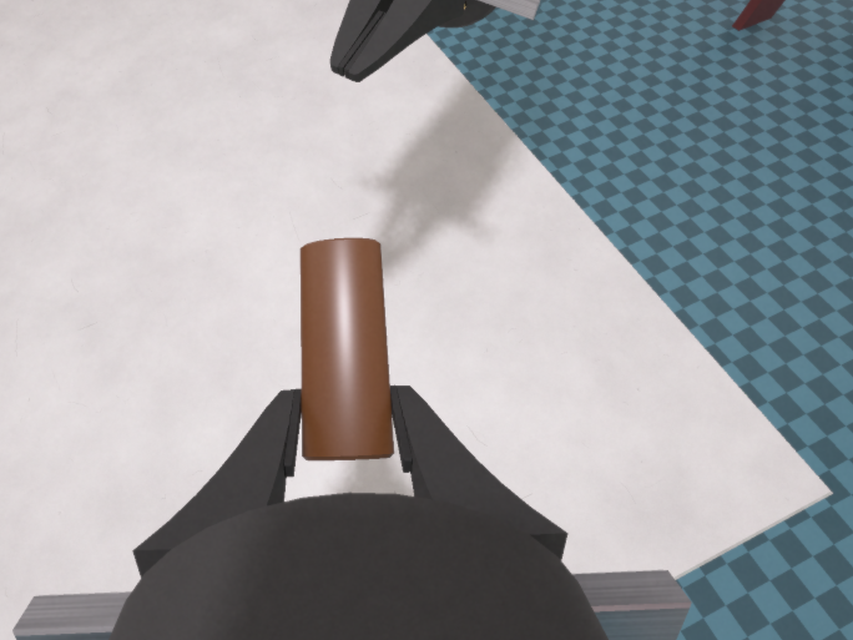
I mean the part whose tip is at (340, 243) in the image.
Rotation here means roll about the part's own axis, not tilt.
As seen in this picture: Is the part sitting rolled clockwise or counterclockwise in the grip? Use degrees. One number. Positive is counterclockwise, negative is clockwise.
5

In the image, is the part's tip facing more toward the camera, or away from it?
Away
